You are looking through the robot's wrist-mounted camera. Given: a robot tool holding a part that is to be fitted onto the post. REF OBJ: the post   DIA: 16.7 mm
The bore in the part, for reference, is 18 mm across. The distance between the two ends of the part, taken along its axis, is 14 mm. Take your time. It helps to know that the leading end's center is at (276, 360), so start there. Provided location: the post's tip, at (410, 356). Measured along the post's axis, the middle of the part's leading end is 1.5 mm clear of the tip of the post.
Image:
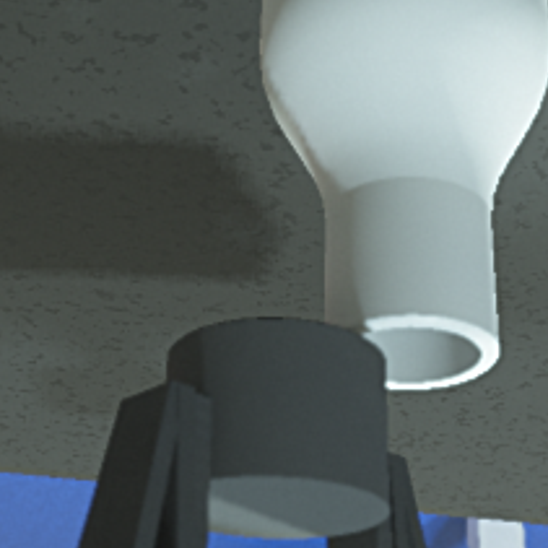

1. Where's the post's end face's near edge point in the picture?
(415, 319)
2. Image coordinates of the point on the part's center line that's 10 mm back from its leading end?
(274, 463)
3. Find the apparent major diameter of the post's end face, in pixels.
175 px
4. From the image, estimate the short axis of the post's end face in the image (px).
70 px
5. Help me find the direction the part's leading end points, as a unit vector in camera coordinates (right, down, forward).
[0.03, -0.89, 0.46]
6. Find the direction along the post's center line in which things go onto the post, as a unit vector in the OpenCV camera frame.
[0.04, -0.87, 0.49]
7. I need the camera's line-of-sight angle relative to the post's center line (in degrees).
66.4 degrees
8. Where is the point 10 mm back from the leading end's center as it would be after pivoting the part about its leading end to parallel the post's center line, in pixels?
(273, 463)
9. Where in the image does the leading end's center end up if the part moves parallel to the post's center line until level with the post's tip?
(277, 345)
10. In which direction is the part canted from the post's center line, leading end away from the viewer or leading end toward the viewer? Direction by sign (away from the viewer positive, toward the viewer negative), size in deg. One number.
-1.5
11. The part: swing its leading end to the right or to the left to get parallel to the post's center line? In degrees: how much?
Right, 0.5 degrees
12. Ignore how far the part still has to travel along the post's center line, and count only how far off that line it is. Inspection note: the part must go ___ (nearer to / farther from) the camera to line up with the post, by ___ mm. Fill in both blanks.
Farther from, 2 mm
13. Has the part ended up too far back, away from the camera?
No
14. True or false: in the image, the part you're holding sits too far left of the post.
True
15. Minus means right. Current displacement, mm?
13 mm
